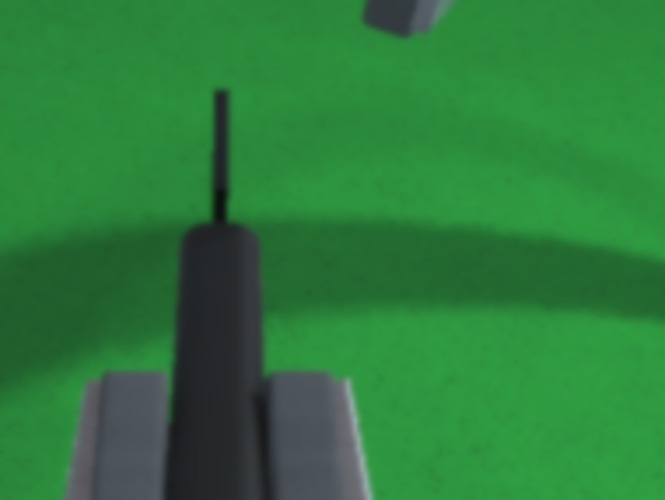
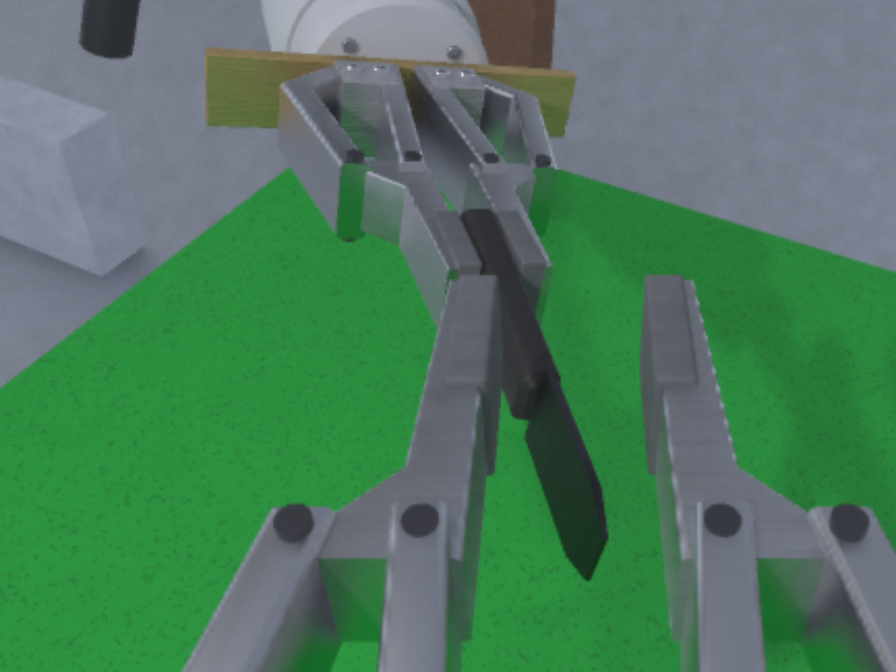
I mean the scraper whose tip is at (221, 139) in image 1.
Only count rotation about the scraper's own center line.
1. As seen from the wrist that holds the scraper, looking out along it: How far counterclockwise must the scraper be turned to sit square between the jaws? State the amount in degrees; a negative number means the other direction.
0
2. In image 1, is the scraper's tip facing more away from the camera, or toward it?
Away
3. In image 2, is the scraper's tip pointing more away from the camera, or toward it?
Toward
